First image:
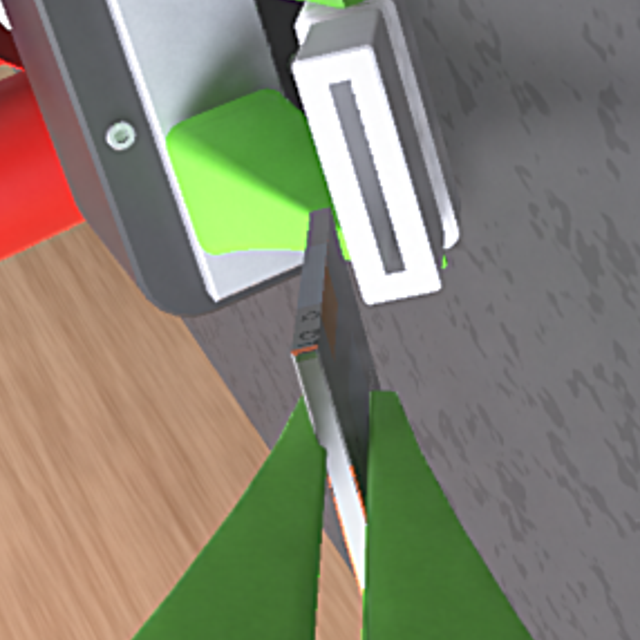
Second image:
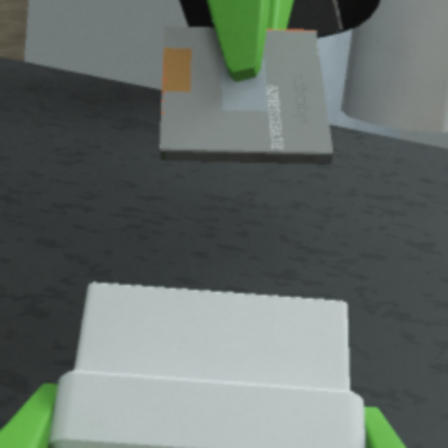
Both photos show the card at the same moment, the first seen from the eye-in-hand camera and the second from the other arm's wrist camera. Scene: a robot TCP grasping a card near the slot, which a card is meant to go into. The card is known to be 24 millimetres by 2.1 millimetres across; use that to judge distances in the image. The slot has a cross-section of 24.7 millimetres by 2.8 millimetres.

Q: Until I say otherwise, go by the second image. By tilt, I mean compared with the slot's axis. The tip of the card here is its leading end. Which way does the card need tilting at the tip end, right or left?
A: Left
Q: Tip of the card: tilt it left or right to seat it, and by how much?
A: Left by 3.5°
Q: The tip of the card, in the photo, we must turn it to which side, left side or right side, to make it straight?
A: left
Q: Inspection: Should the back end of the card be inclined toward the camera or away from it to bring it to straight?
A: The back end should be inclined 5.8° toward the camera.
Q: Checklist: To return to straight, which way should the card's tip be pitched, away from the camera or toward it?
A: The tip should be pitched 5.8° away from the camera.
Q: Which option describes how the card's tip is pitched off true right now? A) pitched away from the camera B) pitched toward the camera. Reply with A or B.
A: B
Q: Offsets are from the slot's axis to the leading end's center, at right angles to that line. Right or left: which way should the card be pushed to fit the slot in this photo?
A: It should be pushed to the left.
